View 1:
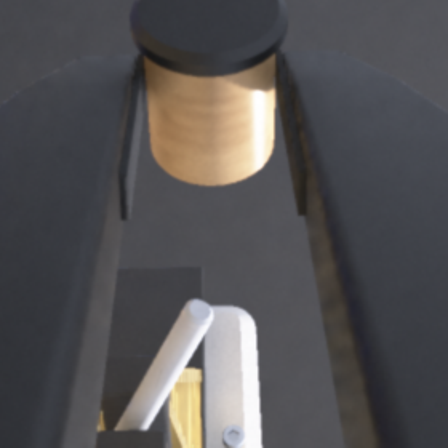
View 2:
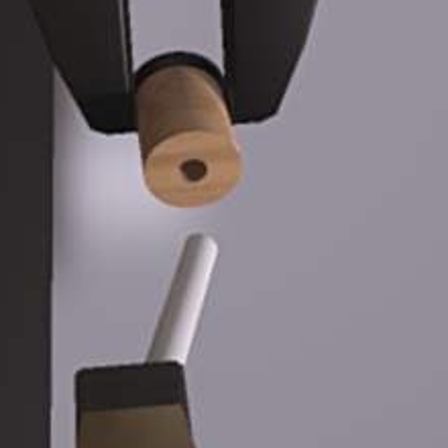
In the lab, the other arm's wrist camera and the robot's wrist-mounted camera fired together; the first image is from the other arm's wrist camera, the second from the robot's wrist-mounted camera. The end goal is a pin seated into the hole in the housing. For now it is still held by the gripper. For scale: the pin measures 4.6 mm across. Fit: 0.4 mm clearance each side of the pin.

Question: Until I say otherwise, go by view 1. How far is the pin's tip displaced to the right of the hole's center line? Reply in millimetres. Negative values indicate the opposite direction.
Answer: -2.5
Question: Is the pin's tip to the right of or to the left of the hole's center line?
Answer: Left
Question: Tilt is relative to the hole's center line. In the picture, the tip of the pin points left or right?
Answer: right
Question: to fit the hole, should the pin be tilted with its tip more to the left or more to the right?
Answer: left
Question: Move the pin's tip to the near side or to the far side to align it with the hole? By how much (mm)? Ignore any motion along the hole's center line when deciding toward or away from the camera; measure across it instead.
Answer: 9.8 mm to the far side
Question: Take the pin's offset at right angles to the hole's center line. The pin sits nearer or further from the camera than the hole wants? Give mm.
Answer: Nearer, 9.8 mm.
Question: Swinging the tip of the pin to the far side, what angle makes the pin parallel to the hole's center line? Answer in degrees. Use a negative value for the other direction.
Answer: -1
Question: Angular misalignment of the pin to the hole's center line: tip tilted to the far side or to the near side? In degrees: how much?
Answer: 1° to the far side
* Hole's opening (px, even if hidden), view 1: [211, 139]
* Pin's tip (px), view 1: [200, 309]
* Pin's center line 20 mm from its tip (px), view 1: [157, 384]
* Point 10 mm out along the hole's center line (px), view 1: [213, 187]
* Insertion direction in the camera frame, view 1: [-0.02, -0.80, -0.60]
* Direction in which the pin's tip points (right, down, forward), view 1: [0.36, -0.76, -0.54]
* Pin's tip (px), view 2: [202, 243]
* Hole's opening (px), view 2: [192, 171]
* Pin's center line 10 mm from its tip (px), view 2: [185, 297]
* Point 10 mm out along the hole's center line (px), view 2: [201, 212]
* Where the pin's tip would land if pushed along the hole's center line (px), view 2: [178, 127]
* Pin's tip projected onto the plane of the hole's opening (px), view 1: [195, 192]
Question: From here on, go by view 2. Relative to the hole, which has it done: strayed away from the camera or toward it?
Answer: toward
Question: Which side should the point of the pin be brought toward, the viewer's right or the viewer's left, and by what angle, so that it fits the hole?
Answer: The viewer's left, 21°
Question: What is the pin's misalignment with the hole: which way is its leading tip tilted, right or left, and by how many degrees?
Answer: Right, 21 degrees
